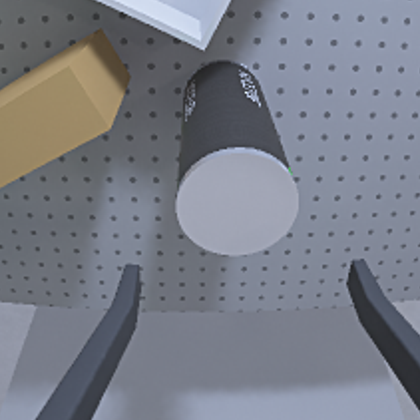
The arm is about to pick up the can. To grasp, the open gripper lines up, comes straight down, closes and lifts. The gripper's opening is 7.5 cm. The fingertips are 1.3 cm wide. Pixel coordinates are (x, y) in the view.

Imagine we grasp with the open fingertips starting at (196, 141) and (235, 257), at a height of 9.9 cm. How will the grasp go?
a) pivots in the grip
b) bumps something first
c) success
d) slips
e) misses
b
